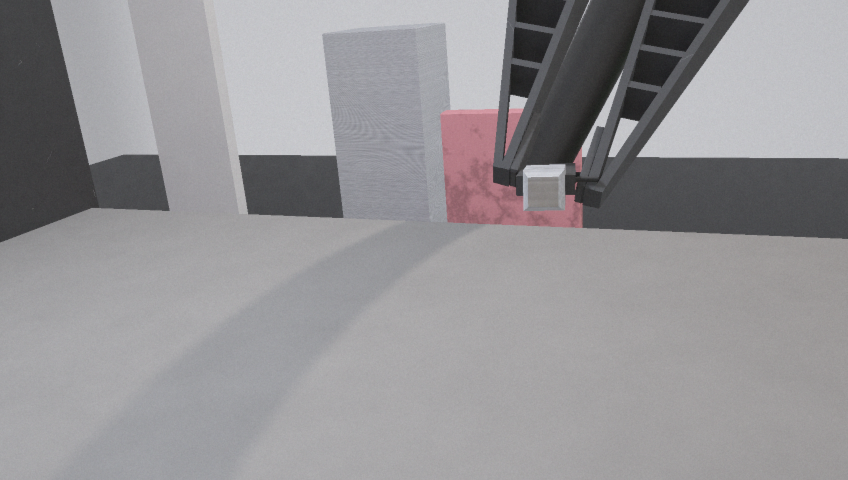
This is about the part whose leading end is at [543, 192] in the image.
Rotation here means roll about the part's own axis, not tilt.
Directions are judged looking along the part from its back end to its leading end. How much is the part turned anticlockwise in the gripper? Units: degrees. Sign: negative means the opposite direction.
-14.2

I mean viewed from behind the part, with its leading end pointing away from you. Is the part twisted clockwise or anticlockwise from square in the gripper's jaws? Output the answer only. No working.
clockwise

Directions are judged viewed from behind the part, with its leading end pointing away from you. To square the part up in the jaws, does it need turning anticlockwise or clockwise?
anticlockwise

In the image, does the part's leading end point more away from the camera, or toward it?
toward
